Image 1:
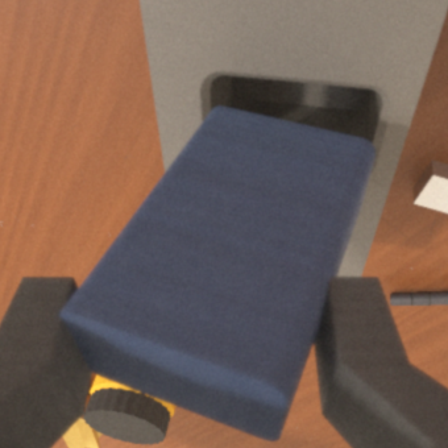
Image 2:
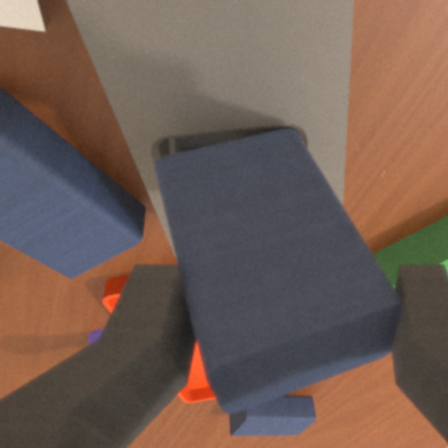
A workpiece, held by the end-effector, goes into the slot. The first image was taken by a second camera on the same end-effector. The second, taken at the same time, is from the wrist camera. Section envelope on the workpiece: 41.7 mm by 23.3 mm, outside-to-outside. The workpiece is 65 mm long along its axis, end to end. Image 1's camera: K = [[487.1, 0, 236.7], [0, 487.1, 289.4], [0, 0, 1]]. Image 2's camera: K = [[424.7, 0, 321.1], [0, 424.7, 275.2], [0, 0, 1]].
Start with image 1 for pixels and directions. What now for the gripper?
Tilt the workpiece's rear end 11.6° right, pivoting on its leading end. Shift the workpiece 3.9 mm to the near side. Then guide it straight in.

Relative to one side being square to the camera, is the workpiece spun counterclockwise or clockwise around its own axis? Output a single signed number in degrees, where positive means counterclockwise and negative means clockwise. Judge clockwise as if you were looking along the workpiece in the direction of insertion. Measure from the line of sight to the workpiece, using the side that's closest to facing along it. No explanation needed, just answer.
17.9

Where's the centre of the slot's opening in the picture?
(290, 130)

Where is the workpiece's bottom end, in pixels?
(286, 162)

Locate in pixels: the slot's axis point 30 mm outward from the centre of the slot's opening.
(275, 210)

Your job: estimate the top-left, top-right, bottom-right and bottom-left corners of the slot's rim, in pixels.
(207, 77), (386, 94), (365, 177), (211, 159)

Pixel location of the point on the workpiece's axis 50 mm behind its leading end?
(206, 314)

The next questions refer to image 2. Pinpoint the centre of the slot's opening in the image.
(235, 169)

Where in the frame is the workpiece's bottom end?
(234, 175)

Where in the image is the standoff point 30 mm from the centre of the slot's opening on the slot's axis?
(241, 238)

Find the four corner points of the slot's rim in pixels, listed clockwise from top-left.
(154, 143), (300, 128), (303, 190), (177, 205)

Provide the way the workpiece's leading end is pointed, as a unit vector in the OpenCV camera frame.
[-0.37, -0.73, 0.57]

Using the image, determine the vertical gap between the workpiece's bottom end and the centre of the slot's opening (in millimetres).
7.9 mm

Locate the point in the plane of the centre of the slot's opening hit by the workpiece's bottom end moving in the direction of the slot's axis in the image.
(232, 159)

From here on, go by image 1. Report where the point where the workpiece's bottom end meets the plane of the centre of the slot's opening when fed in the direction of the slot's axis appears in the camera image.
(290, 143)
